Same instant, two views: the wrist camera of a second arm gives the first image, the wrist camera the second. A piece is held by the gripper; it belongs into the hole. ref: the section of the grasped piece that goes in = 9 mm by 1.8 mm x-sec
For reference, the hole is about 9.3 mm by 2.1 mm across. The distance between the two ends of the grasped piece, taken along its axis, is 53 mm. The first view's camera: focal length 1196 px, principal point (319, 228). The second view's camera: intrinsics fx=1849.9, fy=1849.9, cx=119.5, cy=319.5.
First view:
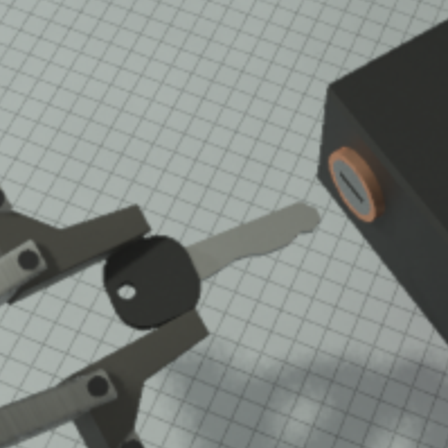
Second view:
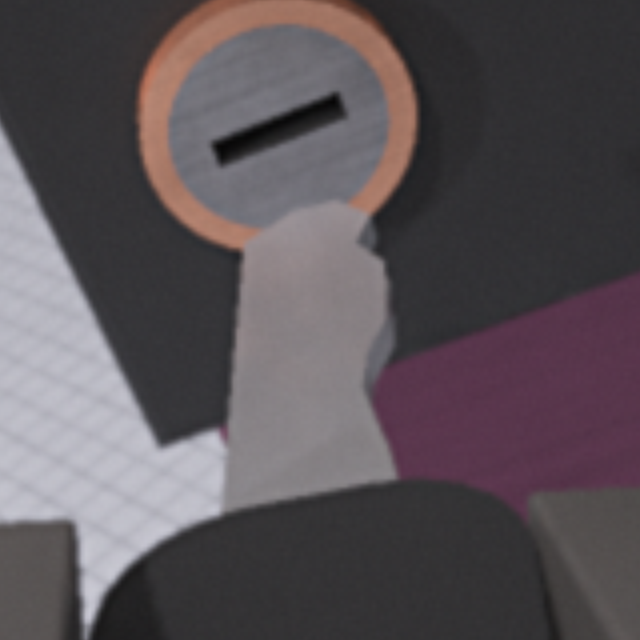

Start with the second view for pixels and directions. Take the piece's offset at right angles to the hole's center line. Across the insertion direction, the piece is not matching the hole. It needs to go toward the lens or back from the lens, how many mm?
Toward the lens, 2.0 mm.

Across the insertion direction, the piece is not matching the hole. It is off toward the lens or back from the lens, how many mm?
Back from the lens, 2.0 mm.

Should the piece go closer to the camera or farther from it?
Closer

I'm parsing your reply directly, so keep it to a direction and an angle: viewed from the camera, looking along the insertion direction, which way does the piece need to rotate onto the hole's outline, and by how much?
counterclockwise 5°

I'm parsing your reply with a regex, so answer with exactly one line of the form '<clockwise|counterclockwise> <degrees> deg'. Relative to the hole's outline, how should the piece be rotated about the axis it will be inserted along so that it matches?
counterclockwise 5 deg

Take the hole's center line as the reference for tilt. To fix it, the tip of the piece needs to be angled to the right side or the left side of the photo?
It needs to be angled to the left side.

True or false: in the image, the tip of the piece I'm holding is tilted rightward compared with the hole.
True

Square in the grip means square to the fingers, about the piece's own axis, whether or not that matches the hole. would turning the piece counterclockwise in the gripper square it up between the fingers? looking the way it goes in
no

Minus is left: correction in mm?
-0.9 mm

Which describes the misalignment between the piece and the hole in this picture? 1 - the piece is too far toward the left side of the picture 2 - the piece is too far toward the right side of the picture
2

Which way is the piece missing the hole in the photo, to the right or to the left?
It's missing it to the right.
